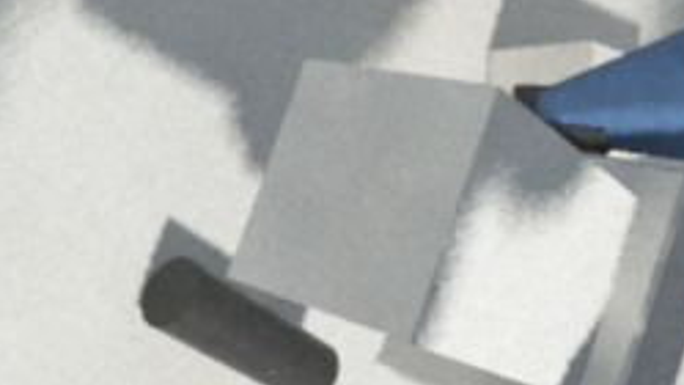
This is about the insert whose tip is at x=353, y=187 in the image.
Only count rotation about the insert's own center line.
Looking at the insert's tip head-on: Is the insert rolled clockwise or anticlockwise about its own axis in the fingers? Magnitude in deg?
clockwise, 10 degrees
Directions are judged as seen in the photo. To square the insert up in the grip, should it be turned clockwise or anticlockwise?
anticlockwise
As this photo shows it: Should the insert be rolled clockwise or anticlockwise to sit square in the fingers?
anticlockwise
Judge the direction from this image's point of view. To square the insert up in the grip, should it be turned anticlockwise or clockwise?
anticlockwise
